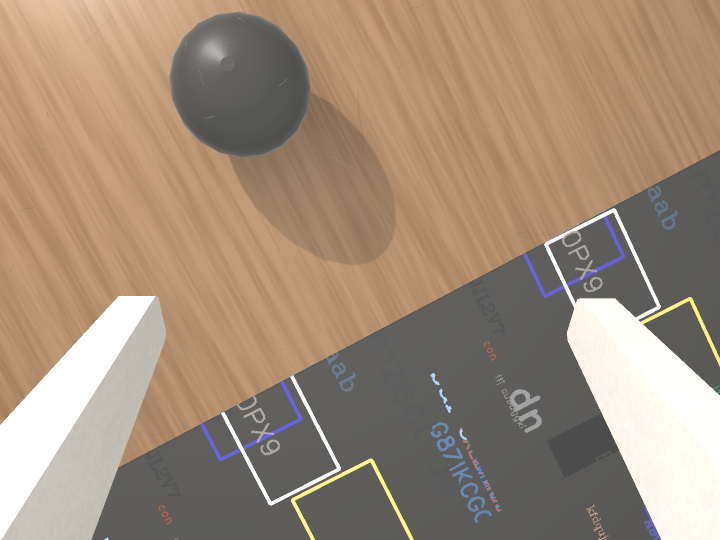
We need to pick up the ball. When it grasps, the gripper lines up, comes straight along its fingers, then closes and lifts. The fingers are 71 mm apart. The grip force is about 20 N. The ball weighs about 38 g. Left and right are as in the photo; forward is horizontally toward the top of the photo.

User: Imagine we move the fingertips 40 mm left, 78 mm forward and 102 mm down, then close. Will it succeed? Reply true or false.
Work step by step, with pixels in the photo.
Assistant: Open fingertips: (141, 61) and (340, 66)
Their height above the table: 27 mm
Way in: clear.
The fingers overlap it by 26 mm from their tips.
Width at the pads: 48 mm
Once gripped, the pads press on it about 15° from head-on.
Weight: about 38 g
Center of mass: (242, 87)
The pads can hold that.
Answer: true
